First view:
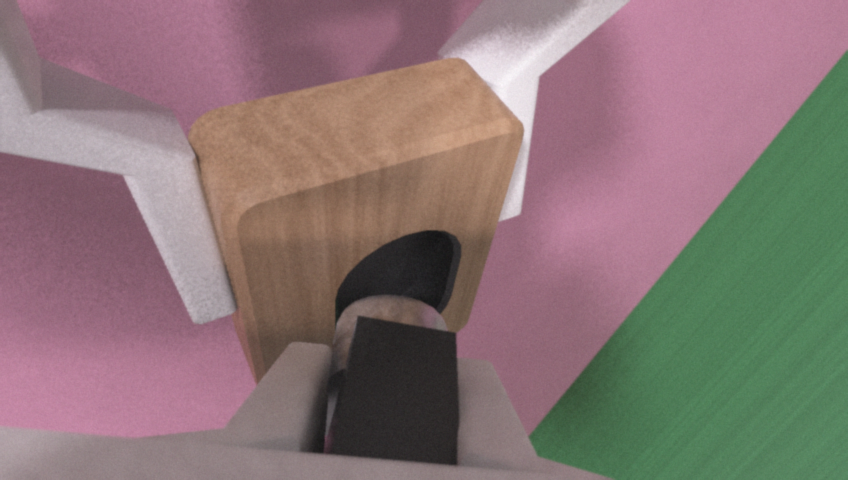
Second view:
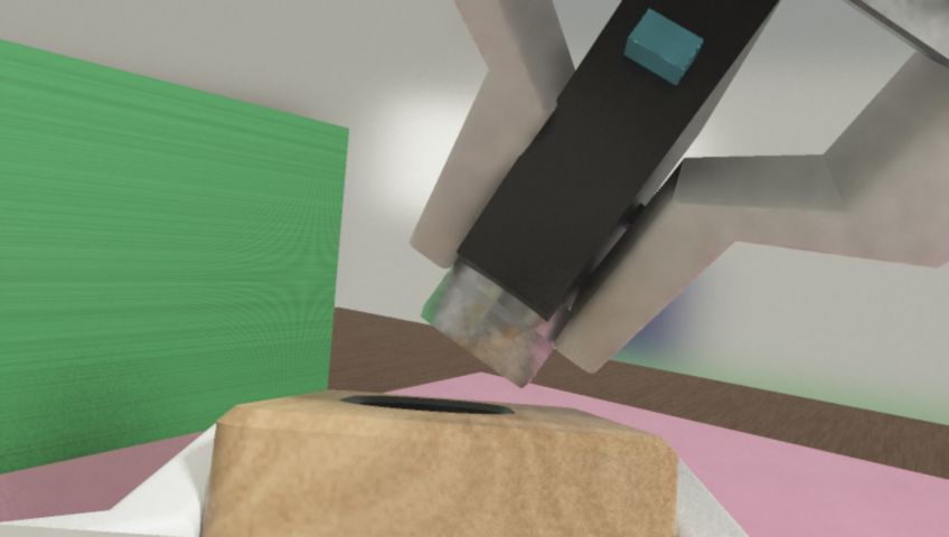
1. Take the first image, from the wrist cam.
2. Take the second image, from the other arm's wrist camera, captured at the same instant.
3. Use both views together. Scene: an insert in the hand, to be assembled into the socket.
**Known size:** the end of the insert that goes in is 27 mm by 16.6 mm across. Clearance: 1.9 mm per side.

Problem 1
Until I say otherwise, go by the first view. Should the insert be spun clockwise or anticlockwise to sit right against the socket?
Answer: anticlockwise
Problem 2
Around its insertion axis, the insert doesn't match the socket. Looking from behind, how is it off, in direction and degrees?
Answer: Clockwise by 8°
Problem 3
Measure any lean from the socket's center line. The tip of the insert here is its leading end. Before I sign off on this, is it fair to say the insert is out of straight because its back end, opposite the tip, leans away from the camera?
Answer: No
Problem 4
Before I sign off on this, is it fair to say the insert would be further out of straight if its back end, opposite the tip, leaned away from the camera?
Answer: No
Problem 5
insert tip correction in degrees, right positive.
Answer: -28
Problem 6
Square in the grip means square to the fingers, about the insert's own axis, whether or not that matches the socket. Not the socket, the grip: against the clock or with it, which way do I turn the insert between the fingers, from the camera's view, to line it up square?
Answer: against
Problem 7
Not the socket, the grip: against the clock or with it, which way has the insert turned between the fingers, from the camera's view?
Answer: with
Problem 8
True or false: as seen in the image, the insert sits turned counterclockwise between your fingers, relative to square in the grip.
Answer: False
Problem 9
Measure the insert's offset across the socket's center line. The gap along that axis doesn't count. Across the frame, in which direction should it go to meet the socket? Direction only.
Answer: right
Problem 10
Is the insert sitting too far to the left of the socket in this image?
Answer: Yes
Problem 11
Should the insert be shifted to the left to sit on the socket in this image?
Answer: No
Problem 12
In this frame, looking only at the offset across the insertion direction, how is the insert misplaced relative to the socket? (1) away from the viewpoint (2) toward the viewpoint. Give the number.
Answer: 2
